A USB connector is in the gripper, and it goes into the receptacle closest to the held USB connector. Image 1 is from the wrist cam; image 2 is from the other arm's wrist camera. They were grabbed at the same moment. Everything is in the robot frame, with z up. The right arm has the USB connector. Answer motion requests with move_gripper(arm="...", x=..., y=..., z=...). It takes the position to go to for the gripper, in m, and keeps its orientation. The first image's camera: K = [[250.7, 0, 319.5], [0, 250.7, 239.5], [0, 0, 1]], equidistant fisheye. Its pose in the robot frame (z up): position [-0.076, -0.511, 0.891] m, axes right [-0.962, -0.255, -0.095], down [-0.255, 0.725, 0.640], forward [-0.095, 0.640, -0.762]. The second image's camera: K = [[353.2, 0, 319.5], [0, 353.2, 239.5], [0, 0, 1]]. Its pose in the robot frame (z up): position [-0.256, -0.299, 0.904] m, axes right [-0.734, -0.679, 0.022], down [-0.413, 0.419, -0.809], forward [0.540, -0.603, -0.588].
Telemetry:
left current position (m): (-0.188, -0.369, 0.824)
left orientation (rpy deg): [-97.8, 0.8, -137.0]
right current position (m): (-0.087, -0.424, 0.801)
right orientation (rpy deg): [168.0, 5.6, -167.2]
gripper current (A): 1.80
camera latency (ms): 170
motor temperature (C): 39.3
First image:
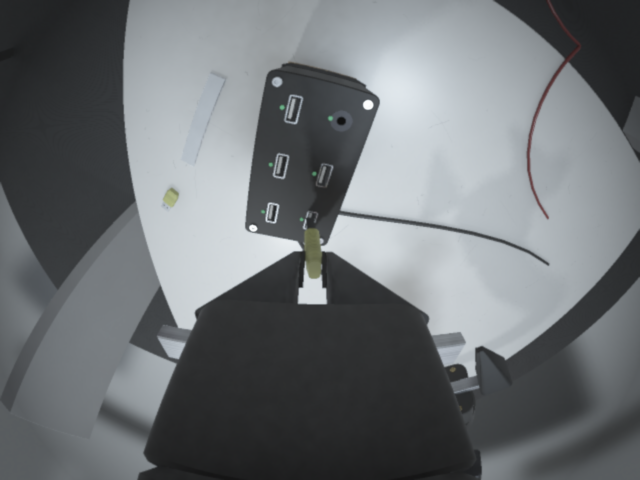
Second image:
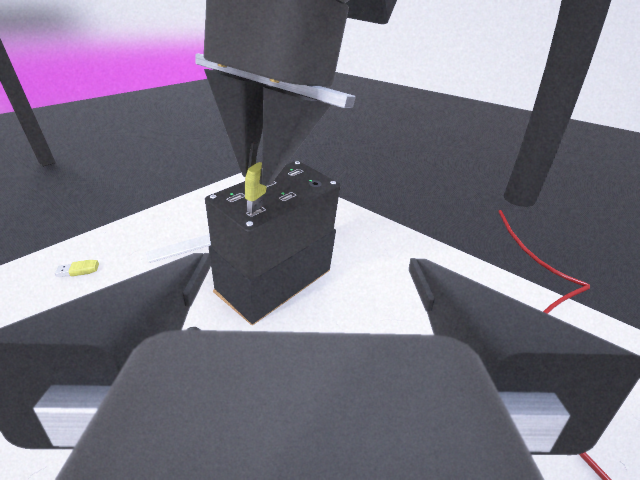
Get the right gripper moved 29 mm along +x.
move_gripper(arm="right", x=-0.058, y=-0.424, z=0.801)
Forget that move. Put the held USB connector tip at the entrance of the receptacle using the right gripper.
move_gripper(arm="right", x=-0.087, y=-0.425, z=0.798)
